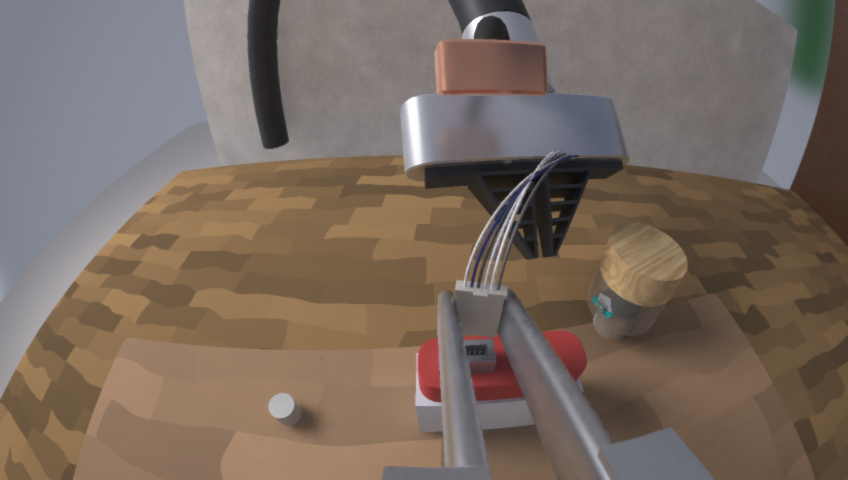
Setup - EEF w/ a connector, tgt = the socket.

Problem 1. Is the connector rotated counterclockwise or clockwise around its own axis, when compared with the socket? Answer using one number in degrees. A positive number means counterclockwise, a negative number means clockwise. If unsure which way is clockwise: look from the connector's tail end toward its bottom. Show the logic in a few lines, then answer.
Across its bottom, its midline runs from (454, 328) to (496, 333)
Matched to the socket, that would run from (454, 331) to (495, 330)
So it's rolled about 11° clockwise
=> -11
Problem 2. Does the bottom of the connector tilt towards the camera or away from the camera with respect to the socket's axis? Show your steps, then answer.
If it were straight, the connector would be seen about 36° from end-on
It's seen about 40° from end-on
Its tail end leans 40 - 36 = 4° away from the camera, so its bottom points towards the camera
=> Towards
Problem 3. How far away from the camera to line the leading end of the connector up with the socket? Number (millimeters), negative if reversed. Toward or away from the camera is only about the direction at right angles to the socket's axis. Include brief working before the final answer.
Bottom at (475, 330), socket at (467, 350)
Gap along the axis ≈ 10.3 mm
Pushed straight in, it lands at (473, 343)
Its miss has a component of 7.2 px away from the camera
Scale that way ≈ 1.86 px/mm
Offset = 7.2 / 1.86 = 3.9 mm
=> -3.9
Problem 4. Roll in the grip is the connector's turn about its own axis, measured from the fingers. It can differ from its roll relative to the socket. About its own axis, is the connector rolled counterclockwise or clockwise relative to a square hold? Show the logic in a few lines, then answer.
Across its bottom, its midline runs from (454, 328) to (496, 333)
Square in the fingers, that would run from (454, 331) to (495, 330)
So it's rolled about 11° clockwise
=> Clockwise
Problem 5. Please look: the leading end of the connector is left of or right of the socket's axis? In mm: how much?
Right, 2.3 mm
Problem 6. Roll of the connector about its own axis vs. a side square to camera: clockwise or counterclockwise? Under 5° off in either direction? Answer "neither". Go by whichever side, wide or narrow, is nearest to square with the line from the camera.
neither
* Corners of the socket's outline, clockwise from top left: (445, 346), (486, 344), (488, 354), (446, 356)
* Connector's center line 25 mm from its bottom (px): (481, 288)
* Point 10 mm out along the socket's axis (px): (468, 338)
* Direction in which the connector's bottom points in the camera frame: [0.00, 0.83, 0.55]
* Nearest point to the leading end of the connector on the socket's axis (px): (468, 337)
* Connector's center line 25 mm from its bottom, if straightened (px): (480, 292)
